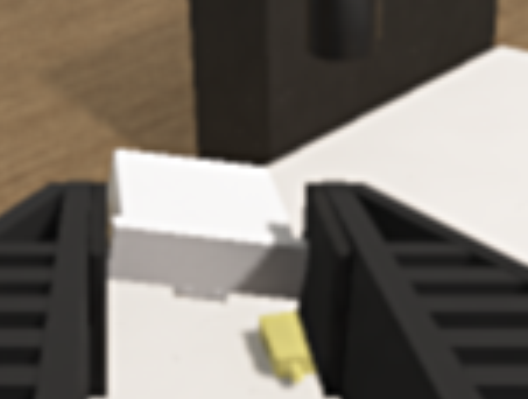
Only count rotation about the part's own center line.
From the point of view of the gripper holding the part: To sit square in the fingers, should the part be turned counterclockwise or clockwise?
counterclockwise
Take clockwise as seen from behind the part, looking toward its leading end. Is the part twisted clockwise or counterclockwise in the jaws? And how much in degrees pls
8.3° clockwise
